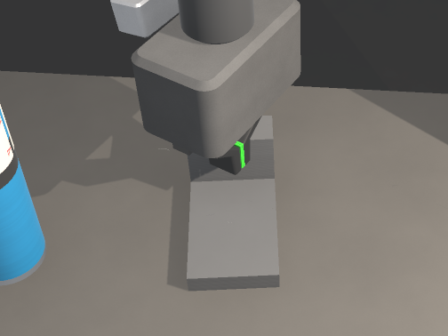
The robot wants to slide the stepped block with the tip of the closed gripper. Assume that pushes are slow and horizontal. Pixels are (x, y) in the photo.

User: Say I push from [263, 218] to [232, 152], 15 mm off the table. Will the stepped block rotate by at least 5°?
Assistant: Yes.
